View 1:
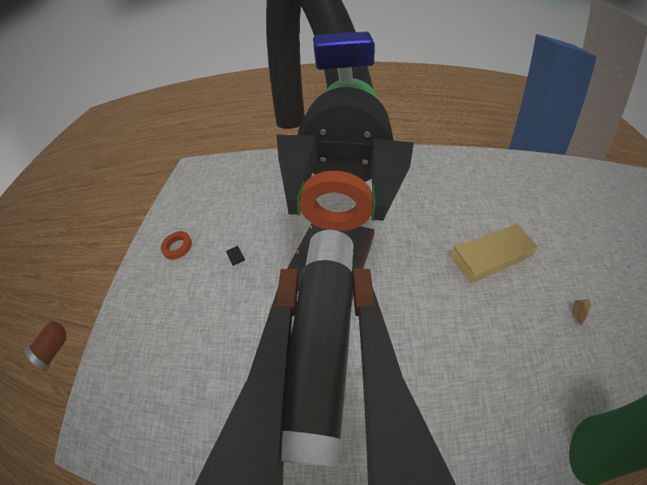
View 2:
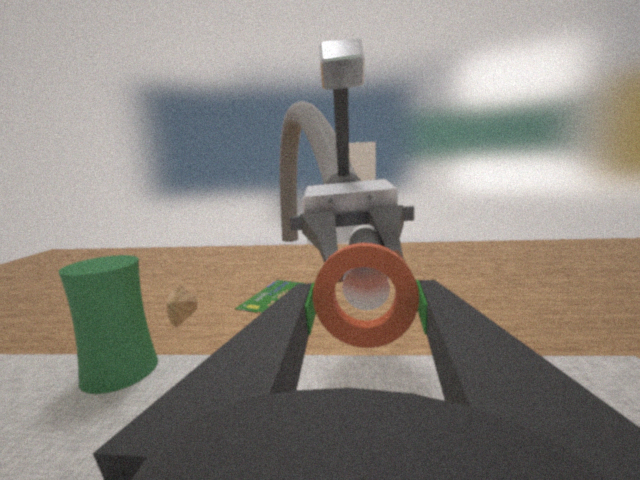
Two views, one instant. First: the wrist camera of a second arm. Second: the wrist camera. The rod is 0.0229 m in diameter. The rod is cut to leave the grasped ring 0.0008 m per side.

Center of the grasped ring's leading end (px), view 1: [335, 208]
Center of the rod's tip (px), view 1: [331, 245]
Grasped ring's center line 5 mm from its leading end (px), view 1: [336, 201]
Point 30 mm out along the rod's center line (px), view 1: [336, 207]
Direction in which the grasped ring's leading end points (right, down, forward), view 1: [-0.11, 0.80, -0.58]
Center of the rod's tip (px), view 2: [365, 288]
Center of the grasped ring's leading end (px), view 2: [364, 292]
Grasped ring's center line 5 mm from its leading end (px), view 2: [364, 295]
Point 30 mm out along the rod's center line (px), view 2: [366, 315]
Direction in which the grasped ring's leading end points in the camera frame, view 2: [0.15, -0.11, 0.98]
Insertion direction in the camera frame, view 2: [0.14, -0.21, 0.97]
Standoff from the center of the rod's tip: 21 mm
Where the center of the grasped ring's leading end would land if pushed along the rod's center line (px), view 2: [364, 275]
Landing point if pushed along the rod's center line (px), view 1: [332, 236]
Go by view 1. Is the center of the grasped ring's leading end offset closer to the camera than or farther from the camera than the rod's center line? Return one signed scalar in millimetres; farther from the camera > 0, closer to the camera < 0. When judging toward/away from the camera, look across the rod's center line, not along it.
-7
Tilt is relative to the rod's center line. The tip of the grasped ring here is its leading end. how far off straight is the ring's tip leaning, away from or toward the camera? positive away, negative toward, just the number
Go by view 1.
+5.6°
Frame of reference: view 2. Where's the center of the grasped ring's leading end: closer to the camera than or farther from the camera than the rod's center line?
Closer
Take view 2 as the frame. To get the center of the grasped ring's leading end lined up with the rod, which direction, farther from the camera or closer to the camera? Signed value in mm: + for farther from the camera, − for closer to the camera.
7
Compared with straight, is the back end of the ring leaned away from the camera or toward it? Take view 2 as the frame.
Toward the camera
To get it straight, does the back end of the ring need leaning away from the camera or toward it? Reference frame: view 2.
Away from the camera
